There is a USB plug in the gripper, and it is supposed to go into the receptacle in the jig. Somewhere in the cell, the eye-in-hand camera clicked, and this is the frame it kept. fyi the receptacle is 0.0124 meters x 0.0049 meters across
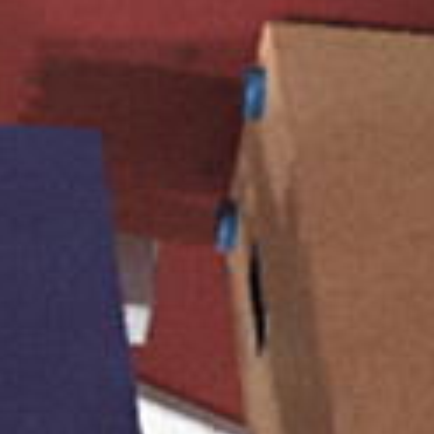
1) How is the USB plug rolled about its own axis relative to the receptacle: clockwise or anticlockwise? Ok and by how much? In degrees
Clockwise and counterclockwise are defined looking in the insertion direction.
8° anticlockwise
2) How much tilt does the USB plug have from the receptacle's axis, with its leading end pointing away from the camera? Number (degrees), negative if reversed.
-5
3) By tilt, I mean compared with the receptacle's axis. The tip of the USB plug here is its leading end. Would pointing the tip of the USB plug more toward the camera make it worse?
Yes
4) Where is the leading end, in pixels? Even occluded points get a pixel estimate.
(152, 290)
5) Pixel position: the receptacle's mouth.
(257, 298)
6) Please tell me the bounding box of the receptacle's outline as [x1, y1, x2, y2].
[247, 238, 267, 362]
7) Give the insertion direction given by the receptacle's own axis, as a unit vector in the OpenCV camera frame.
[1.00, 0.09, -0.01]
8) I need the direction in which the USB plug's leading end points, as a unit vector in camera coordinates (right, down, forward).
[0.98, 0.16, -0.12]
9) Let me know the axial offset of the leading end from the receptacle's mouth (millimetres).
10.6
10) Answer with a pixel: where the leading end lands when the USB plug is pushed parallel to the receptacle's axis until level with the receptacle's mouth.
(256, 300)
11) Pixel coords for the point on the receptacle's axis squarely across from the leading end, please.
(152, 289)
